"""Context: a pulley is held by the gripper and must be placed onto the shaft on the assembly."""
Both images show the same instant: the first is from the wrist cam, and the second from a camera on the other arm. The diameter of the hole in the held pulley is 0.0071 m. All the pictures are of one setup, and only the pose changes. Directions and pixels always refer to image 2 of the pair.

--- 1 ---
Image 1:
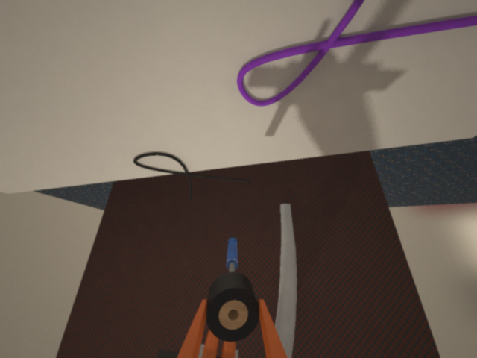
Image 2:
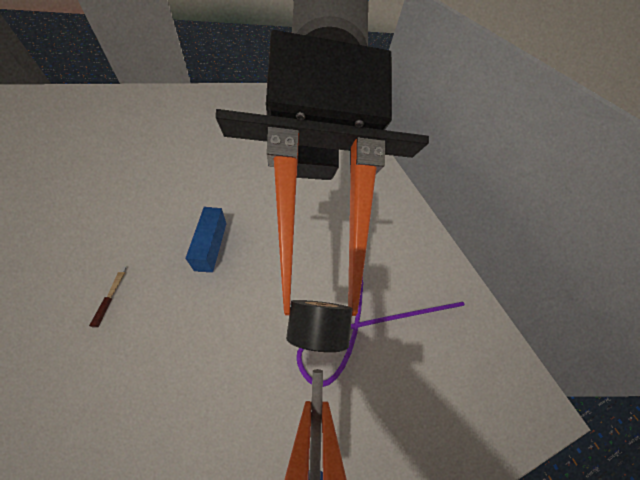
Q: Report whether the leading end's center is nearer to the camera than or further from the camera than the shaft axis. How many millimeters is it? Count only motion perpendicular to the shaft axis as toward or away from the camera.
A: further, 6.6 mm
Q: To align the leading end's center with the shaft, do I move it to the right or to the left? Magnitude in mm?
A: right, 0.7 mm
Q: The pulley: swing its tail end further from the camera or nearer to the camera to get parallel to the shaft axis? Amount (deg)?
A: nearer, 0.6°
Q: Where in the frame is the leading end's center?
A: (317, 342)
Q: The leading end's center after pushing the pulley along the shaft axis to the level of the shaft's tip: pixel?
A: (316, 366)
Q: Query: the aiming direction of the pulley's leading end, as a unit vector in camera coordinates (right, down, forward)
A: [-0.12, 0.98, -0.17]

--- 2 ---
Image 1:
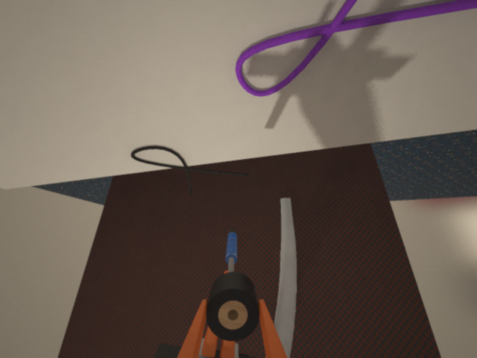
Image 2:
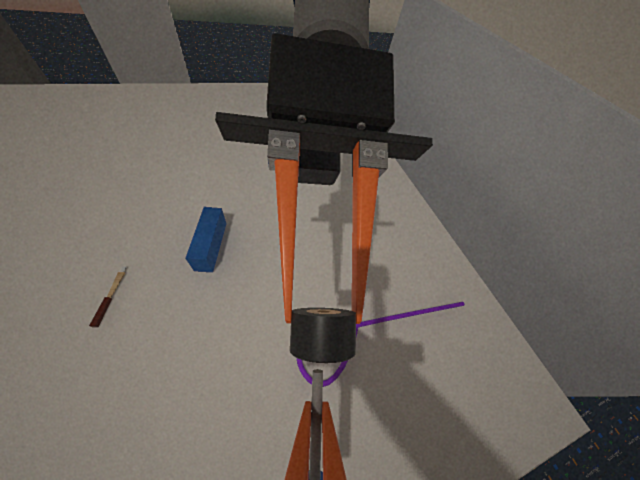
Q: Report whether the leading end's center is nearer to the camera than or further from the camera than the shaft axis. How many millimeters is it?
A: further, 1.6 mm
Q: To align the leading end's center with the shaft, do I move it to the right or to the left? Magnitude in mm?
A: left, 2.1 mm
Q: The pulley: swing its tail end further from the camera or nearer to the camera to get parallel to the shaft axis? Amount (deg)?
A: 0.0°
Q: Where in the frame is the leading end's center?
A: (322, 352)
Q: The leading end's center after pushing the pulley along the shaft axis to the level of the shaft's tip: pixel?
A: (322, 370)
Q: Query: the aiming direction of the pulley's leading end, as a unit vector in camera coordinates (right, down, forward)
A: [-0.03, 0.99, -0.16]

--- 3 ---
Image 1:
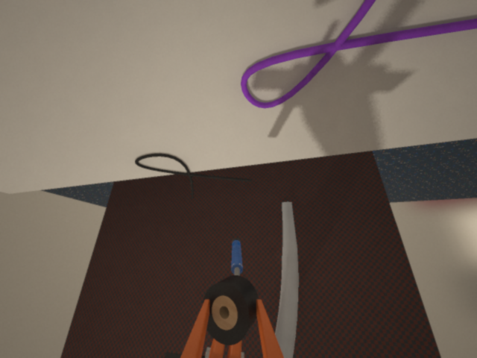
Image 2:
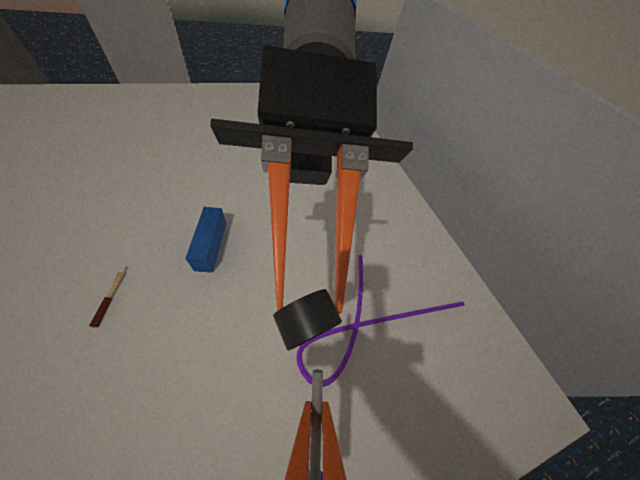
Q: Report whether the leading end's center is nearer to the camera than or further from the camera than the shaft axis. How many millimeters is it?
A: further, 9.8 mm
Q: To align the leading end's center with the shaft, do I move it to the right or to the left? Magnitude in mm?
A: right, 1.7 mm
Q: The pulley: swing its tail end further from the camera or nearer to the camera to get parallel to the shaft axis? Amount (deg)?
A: nearer, 11.3°
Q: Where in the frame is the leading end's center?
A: (315, 336)
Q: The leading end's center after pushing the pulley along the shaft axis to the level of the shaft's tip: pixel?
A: (314, 364)
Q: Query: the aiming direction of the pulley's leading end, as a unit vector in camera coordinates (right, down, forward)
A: [0.44, 0.84, -0.31]

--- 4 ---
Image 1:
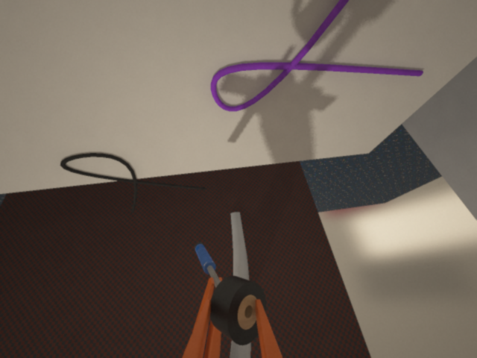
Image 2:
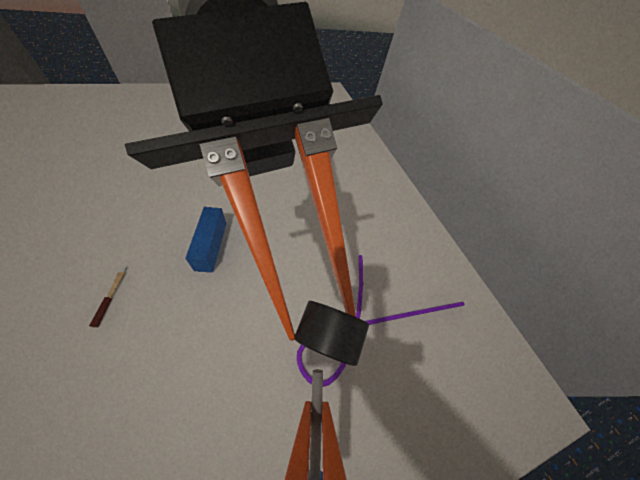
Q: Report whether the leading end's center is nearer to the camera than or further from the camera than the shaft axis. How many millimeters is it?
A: nearer, 2.2 mm
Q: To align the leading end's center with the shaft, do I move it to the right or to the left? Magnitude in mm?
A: left, 3.1 mm
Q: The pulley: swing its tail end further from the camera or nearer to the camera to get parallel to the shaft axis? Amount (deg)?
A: nearer, 10.6°
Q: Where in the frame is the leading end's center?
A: (324, 352)
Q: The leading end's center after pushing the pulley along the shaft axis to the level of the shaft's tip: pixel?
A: (324, 373)
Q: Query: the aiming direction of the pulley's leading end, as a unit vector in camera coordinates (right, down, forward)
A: [-0.36, 0.88, -0.31]
